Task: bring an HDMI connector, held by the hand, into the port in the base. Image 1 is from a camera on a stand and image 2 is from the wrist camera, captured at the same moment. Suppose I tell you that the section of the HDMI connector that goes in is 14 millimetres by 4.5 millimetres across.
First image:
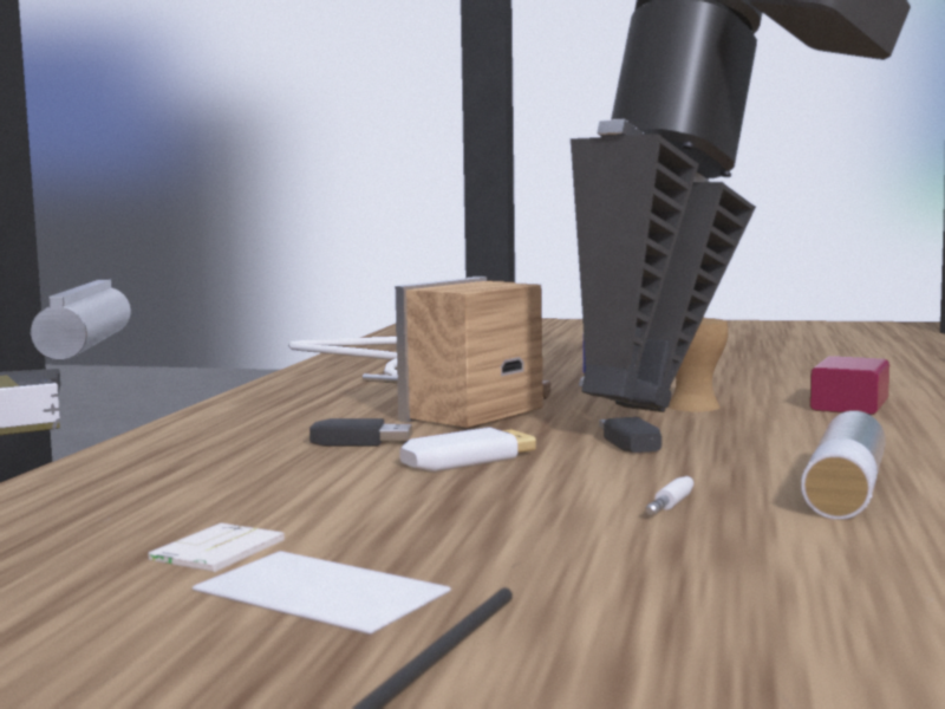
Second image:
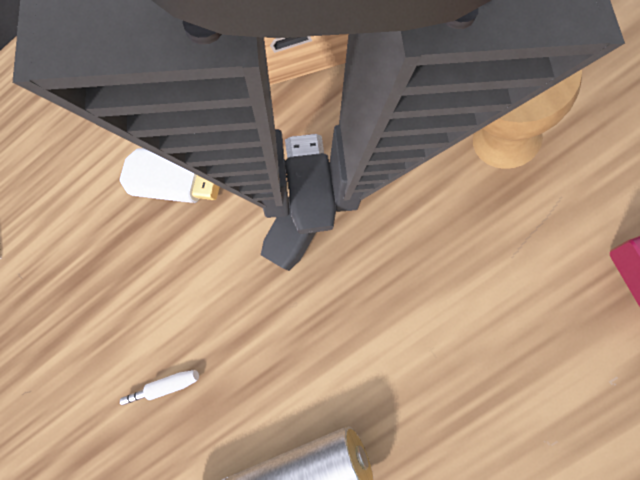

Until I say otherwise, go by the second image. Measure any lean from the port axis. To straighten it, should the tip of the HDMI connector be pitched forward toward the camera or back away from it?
The tip should be pitched back away from the camera.
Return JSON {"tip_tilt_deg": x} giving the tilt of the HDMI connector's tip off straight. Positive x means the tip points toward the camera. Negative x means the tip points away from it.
{"tip_tilt_deg": 2.8}
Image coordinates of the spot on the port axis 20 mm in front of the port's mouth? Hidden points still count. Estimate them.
[294, 84]
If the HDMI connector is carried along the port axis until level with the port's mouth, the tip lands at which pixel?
[293, 47]
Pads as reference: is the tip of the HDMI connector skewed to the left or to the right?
left
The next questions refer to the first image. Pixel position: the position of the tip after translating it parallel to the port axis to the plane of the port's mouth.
[512, 374]
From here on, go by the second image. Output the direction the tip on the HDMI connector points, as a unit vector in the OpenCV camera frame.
[-0.14, -0.97, 0.21]
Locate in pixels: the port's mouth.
[290, 41]
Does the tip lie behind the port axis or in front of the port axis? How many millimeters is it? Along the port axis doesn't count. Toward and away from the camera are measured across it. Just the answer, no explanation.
4 mm behind
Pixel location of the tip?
[303, 137]
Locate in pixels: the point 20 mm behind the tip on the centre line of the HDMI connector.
[310, 187]
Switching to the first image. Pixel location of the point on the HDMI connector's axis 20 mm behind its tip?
[628, 390]
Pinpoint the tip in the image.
[587, 383]
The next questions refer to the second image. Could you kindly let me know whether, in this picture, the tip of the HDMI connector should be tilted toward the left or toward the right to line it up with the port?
The tip should be tilted toward the right.
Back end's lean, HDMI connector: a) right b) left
a
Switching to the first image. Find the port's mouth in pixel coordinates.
[512, 366]
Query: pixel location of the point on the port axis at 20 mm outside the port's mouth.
[548, 370]
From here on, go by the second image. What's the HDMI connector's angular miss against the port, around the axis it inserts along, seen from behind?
19.6 degrees clockwise
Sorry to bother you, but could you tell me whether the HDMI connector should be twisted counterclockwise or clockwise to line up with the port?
Counterclockwise
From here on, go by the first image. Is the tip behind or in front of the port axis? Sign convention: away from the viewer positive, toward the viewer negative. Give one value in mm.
1
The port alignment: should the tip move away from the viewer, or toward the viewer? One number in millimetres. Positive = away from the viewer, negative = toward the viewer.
-1
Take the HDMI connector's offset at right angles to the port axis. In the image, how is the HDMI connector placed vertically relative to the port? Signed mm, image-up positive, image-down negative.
-4 mm
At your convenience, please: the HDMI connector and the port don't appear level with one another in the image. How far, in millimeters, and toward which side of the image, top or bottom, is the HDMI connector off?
Toward the bottom, 4 mm
